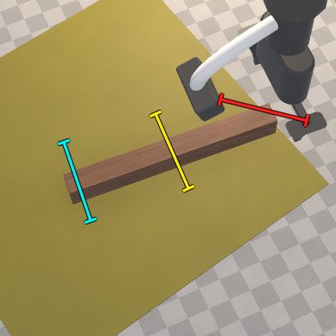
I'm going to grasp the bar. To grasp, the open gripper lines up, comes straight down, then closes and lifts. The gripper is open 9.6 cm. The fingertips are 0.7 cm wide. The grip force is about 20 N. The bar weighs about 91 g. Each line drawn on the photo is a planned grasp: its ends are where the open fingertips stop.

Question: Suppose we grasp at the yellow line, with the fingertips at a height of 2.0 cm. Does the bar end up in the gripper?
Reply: Yes
